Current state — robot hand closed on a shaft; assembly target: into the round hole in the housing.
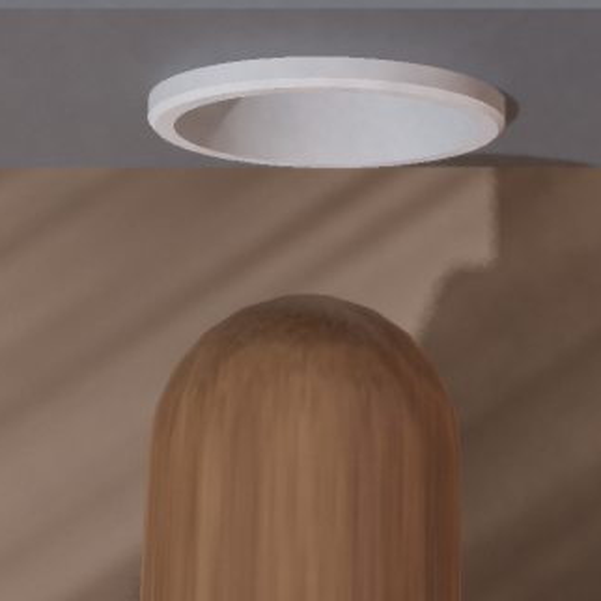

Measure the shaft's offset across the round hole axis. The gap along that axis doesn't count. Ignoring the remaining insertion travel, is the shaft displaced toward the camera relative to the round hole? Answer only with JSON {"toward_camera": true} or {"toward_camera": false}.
{"toward_camera": false}
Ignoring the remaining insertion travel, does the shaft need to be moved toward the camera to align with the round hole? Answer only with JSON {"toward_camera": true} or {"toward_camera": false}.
{"toward_camera": true}
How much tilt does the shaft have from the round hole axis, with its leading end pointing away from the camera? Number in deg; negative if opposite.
0
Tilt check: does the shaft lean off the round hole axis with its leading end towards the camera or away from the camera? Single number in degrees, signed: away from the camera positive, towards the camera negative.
0
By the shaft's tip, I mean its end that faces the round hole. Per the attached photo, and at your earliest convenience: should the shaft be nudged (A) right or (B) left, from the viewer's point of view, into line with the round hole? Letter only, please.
A
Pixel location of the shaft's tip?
[308, 298]
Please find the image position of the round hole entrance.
[327, 130]
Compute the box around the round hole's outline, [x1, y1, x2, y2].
[173, 92, 478, 163]
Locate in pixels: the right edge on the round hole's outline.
[479, 132]
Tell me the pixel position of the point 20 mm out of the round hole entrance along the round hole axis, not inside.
[319, 482]
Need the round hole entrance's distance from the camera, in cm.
12.4 cm
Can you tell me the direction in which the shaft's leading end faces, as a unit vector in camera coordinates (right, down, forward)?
[0.00, -0.94, 0.35]
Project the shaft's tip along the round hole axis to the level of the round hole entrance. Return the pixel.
[312, 137]
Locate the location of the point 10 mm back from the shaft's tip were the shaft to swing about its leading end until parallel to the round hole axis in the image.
[304, 477]
